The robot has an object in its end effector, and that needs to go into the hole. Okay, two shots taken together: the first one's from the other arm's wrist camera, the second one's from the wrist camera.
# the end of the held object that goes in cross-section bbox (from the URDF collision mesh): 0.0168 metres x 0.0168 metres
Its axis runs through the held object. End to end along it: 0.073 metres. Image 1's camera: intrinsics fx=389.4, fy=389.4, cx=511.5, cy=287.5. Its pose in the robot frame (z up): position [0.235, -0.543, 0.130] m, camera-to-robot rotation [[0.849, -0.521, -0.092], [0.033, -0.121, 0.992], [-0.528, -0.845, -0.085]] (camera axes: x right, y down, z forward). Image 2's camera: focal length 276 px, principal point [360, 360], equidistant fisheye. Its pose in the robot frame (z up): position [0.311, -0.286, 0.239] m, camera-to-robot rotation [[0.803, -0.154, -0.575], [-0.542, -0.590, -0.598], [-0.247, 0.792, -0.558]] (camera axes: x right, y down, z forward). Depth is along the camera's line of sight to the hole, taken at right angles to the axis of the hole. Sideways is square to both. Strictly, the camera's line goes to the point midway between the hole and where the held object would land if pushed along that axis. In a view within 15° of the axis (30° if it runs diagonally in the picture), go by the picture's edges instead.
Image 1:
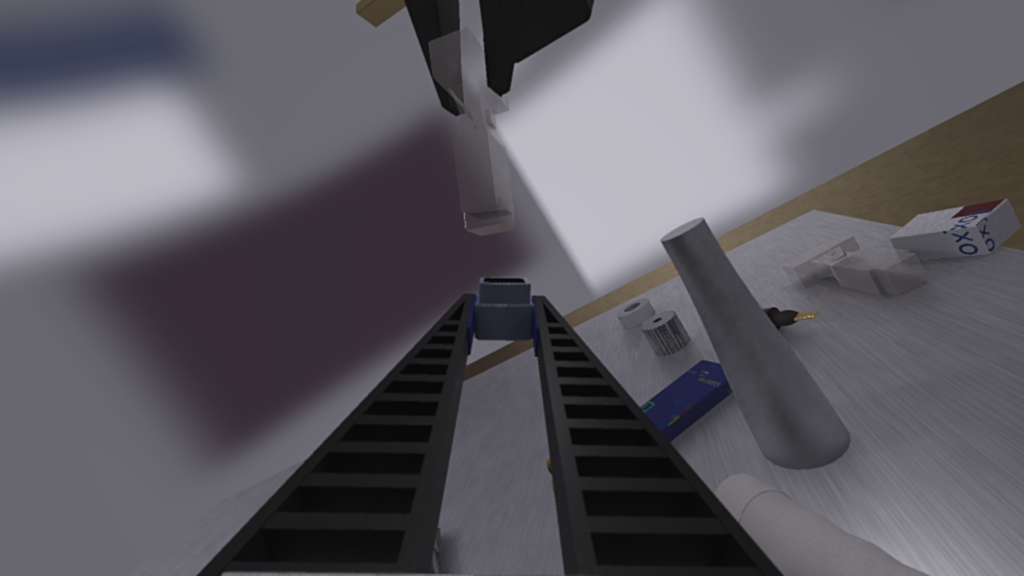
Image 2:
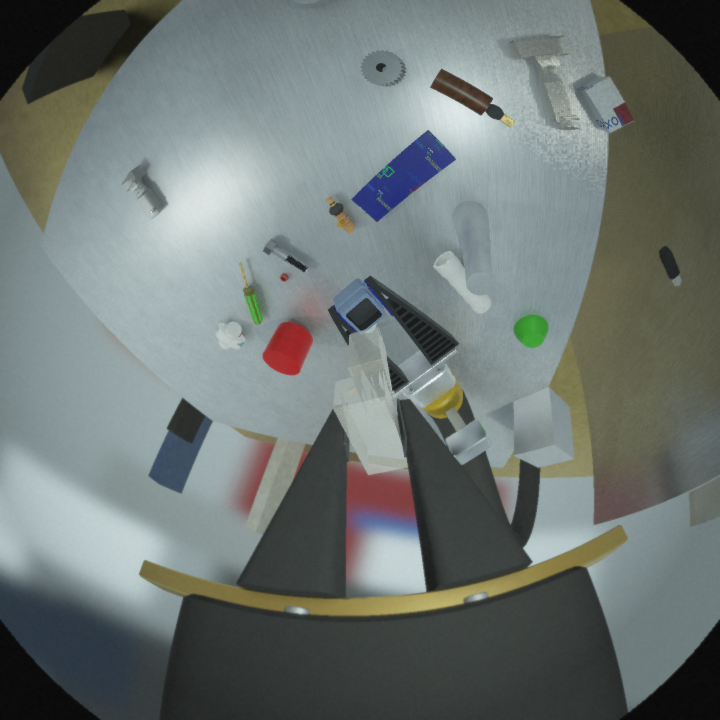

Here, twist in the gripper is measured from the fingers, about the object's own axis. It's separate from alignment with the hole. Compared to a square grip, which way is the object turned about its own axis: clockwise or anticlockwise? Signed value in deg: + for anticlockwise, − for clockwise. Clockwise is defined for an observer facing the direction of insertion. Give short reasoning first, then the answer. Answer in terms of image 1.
Across its tip, its midline runs from [473, 233] to [508, 226]
Square in the fingers, that would run from [476, 233] to [506, 225]
So it's rolled about 12° anticlockwise
=> 12
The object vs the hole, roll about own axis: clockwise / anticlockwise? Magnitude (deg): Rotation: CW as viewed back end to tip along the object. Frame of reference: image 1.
22° clockwise
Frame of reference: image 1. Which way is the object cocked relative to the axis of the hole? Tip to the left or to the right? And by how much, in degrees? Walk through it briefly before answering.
Tip at [491, 229]
50 mm back along its center line: [477, 115]
If it were straight, that would be at [492, 105]
The difference has a component of 16.0 px to the left
At about 2.4 px/mm, that's 16.0 / 2.4 = 6.7 mm
Its back end leans asin(6.7 / 50) = 8° that way, so its tip points to the right
=> 8° right
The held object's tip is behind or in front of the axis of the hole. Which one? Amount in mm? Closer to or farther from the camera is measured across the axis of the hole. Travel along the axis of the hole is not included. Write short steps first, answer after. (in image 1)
Image 1: tip at [491, 229], hole at [504, 280]
Image 2: tip at [368, 341], hole at [364, 315]
Let g be the gap along the axis, d the offset away from image 1's camera, and s the offset to the right in image 1
s ≈ -5.9 mm
In image 1 it looks 21.2 mm out along the axis: 0.99 g + 0.12 d = 21.2
In image 2 it looks 14.4 mm out along the axis: 0.53 g - 0.83 d - 0.18 s = 14.4
Solving: g = 21.7 mm, d = -2.2 mm
=> 2.2 mm in front
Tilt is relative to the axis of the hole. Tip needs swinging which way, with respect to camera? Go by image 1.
Away from the camera.
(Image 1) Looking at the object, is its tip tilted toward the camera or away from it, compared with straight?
toward
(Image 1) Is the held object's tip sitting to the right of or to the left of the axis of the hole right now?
left
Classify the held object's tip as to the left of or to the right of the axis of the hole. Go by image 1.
left
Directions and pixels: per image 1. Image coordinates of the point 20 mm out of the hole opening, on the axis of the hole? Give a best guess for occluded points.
[504, 234]
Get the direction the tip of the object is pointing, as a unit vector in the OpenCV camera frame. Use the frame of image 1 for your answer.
[0.12, 0.99, -0.05]
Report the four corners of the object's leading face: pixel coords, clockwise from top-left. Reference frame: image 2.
[350, 333], [377, 325], [385, 349], [359, 356]
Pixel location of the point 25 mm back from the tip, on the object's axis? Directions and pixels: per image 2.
[370, 366]
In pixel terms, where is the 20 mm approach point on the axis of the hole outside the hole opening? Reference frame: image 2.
[373, 331]
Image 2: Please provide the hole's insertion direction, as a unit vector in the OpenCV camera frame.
[-0.24, -0.59, 0.77]
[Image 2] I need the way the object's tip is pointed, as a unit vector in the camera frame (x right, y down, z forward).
[-0.01, -0.55, 0.84]
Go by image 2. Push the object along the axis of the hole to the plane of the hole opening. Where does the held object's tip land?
[359, 323]
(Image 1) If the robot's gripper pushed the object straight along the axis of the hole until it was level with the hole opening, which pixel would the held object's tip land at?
[490, 280]
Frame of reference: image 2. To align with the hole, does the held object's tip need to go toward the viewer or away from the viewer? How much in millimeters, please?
3.6 mm toward
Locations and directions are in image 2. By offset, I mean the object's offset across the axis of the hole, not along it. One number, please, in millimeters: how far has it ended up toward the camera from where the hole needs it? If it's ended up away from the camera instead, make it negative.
-3.6 mm
